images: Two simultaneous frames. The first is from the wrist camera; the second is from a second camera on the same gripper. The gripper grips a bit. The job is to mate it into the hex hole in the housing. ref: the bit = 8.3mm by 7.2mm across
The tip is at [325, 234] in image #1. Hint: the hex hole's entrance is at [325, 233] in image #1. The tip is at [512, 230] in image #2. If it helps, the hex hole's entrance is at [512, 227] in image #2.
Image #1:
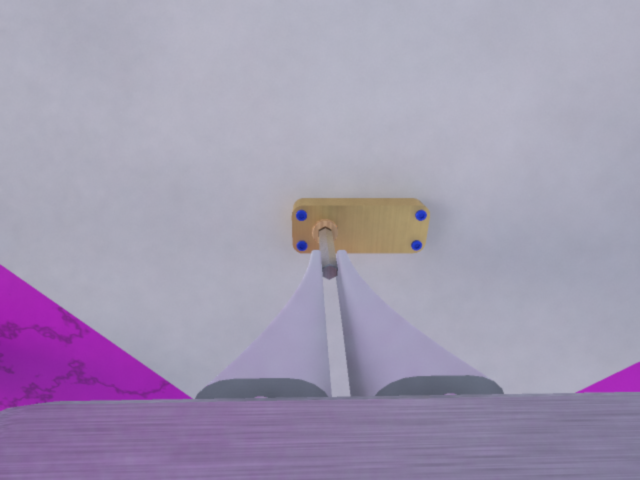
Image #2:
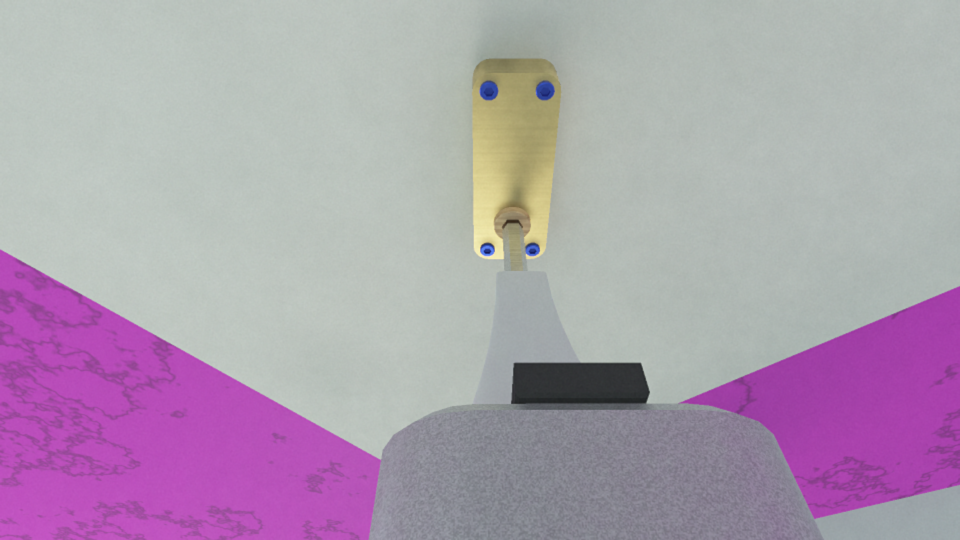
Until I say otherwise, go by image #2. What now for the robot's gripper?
It's lined up and straight, so slide it straight in.
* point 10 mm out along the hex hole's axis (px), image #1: [325, 240]
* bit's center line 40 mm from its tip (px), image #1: [329, 271]
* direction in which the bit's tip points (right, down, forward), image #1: [-0.03, -0.41, 0.91]
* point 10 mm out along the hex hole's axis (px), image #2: [513, 242]
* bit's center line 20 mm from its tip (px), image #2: [515, 262]
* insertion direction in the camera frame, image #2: [0.00, -0.65, 0.76]
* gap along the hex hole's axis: 2.0 mm
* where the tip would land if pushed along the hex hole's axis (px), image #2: [512, 227]
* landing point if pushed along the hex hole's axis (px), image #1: [325, 233]
